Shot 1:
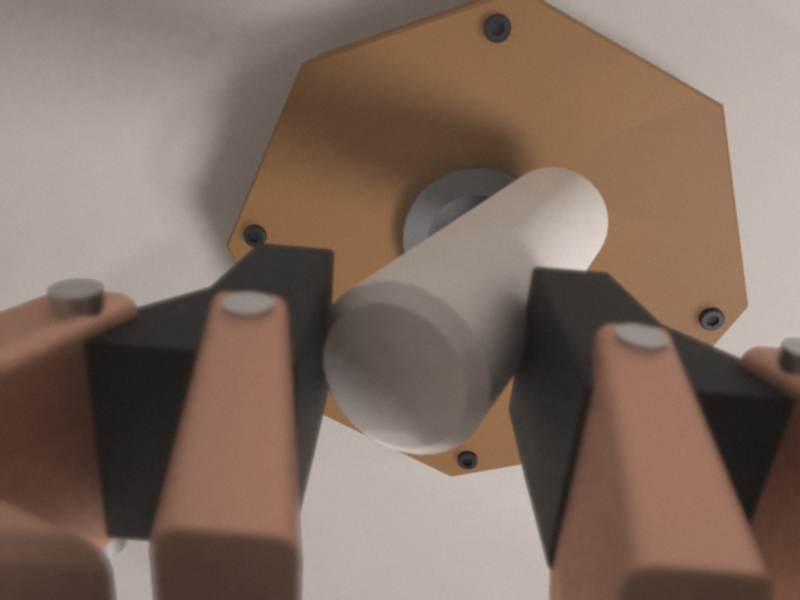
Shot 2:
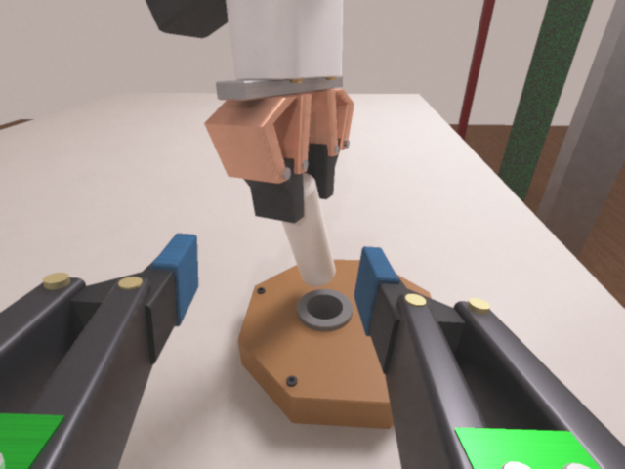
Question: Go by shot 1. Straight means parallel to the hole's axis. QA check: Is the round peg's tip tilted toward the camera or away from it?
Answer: The tip is tilted 6.8° away from the camera.
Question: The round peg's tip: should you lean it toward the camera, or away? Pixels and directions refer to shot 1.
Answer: toward
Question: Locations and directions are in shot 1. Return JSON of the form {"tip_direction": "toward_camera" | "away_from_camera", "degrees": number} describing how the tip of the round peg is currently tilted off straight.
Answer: {"tip_direction": "away_from_camera", "degrees": 6.8}
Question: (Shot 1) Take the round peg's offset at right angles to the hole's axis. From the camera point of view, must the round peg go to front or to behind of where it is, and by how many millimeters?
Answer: To behind, 7.3 mm
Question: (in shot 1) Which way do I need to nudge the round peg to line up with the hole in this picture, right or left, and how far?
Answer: Left, 17.5 mm
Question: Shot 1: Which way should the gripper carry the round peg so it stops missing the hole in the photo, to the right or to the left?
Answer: It should carry it to the left.
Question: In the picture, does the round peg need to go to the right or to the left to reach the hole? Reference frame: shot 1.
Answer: It needs to go to the left.
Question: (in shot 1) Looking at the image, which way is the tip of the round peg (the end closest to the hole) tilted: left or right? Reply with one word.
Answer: right
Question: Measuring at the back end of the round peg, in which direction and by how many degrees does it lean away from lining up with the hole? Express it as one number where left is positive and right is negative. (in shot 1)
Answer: +18.5°
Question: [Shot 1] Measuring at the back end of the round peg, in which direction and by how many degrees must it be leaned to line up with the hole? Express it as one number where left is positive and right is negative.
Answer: -18.5°
